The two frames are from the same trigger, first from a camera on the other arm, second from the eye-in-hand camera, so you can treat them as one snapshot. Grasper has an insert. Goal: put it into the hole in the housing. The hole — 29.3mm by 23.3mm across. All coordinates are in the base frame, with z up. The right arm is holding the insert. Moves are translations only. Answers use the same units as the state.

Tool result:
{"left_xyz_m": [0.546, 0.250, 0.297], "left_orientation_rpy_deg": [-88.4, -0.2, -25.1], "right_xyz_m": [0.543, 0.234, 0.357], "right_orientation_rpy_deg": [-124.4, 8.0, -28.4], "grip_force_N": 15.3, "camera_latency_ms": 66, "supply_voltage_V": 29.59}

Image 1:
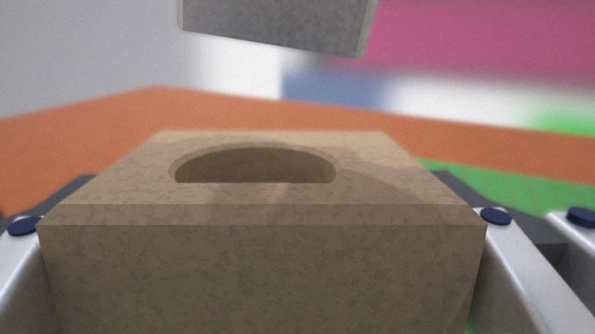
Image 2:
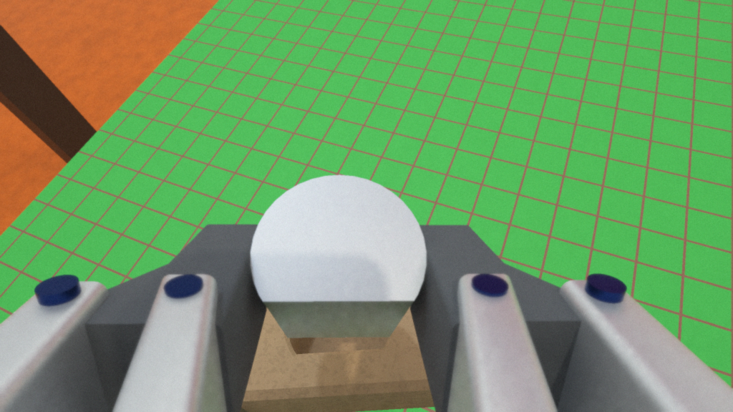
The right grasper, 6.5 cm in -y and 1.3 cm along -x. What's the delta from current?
[-0.013, -0.065, 0.000]
